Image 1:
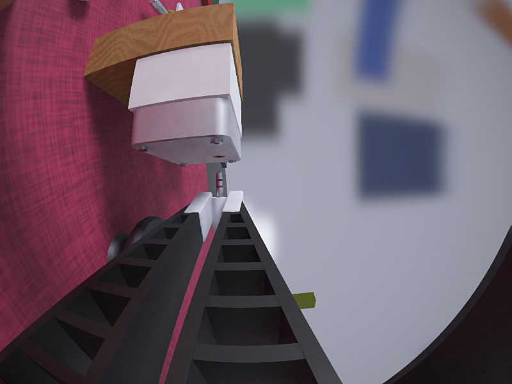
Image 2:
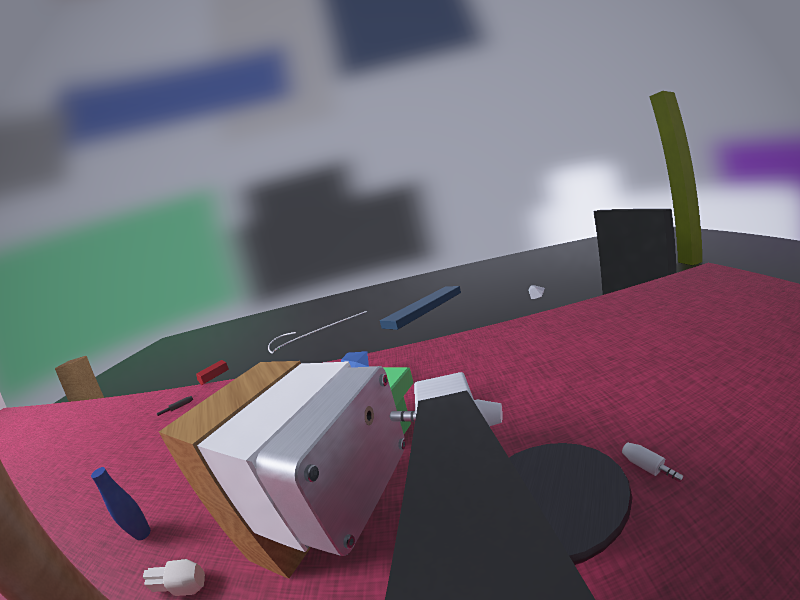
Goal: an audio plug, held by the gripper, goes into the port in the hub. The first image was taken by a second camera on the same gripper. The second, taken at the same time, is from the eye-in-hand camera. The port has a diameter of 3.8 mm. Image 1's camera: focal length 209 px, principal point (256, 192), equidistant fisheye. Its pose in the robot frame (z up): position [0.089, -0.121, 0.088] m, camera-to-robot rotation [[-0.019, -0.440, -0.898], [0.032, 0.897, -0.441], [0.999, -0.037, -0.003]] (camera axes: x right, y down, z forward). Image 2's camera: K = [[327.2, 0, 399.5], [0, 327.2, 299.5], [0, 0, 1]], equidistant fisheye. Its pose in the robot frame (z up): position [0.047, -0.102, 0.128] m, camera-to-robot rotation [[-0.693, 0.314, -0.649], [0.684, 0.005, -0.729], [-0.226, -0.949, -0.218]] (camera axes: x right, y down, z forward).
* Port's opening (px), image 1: (219, 156)
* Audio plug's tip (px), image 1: (219, 171)
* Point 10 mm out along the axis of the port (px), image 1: (219, 174)
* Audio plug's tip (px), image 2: (391, 416)
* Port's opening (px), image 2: (369, 415)
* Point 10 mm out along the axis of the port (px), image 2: (395, 416)
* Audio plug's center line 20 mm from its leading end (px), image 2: (448, 415)
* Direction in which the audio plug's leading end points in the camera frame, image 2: [-0.92, 0.13, 0.37]
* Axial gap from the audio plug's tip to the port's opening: 9 mm
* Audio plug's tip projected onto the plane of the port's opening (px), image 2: (369, 415)
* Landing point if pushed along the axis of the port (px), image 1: (218, 156)
